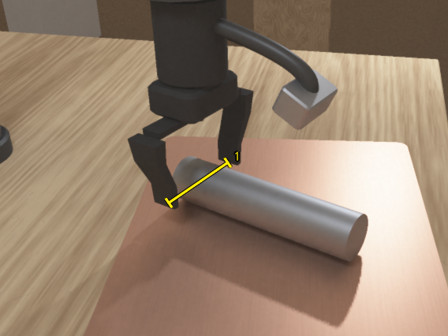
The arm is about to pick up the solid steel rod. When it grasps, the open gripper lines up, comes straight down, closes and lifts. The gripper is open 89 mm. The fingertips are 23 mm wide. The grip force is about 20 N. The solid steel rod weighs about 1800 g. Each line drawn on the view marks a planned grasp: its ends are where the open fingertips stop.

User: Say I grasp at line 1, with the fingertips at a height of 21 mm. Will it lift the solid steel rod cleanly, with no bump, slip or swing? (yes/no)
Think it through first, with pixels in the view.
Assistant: Open fingertips: [168, 202] and [227, 162]
Way in: clear.
The fingers overlap it by 20 mm from their tips.
Width at the pads: 41 mm
Once gripped, the pads press on it about 5° from head-on.
Weight: about 1800 g
Center of mass: [265, 205], 73 mm horizontally from the middle of where it's gripped
That's more twist than the pads can resist.
Answer: no
